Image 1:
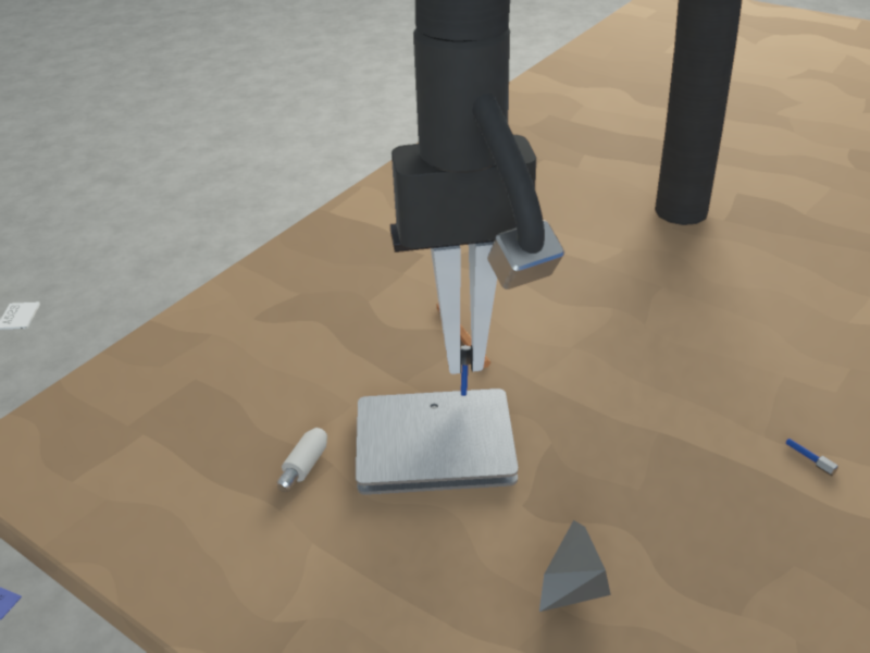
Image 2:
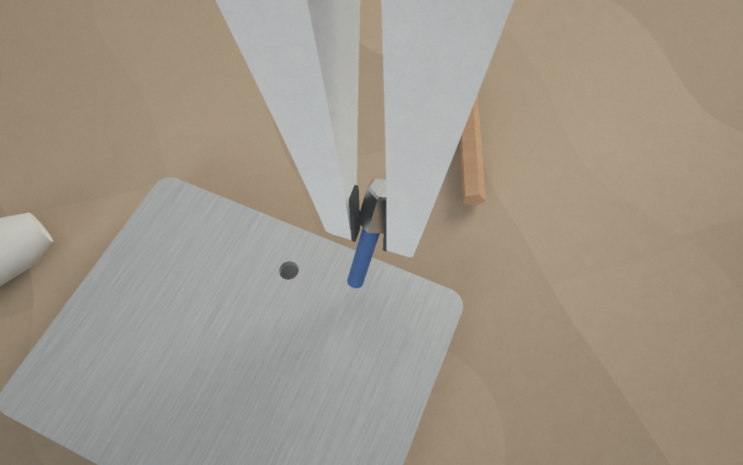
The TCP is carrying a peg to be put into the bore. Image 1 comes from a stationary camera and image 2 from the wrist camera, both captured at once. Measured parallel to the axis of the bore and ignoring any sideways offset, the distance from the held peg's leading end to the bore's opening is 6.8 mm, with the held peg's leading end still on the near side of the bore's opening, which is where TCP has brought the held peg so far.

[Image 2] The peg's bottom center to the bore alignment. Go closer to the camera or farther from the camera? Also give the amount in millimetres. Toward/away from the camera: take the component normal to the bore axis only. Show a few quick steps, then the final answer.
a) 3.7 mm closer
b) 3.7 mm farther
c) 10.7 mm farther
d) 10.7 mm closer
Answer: Image 2: bottom at (354, 283), bore at (288, 270)
Image 1: bottom at (463, 395), bore at (434, 406)
Let g be the gap along the axis, d the offset away from image 2's camera, and s the offset to the right in image 2
s ≈ 17.0 mm
In image 2 it looks -8.9 mm out along the axis: 0.42 g + 0.9 d - 0.12 s = -8.9
In image 1 it looks 6.3 mm out along the axis: 0.72 g + 0.54 d + 0.43 s = 6.3
Solving: g = 6.6 mm, d = -10.7 mm
Final answer: c
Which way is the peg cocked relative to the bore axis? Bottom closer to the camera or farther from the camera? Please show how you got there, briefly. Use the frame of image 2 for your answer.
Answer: Bottom at (354, 283)
30 mm back along its center line: (380, 201)
If it were straight, that would be at (351, 231)
The difference has a component of 27.3 px farther from the camera
At about 3.9 px/mm, that's 27.3 / 3.9 = 7.0 mm
Its back end leans asin(7.0 / 30) = 13° that way, so its bottom points closer to the camera
Final answer: closer
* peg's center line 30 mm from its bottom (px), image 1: (465, 353)
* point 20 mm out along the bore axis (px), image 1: (433, 384)
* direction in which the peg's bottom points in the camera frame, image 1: [-0.03, 0.96, 0.29]
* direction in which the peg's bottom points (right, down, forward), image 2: [-0.22, 0.69, 0.69]
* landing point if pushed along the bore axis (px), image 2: (355, 292)
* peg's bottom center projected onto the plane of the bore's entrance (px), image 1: (463, 402)
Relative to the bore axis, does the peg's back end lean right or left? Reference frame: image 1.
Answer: right
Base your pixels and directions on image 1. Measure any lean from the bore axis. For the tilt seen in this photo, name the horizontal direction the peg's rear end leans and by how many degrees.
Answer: Right, 4°
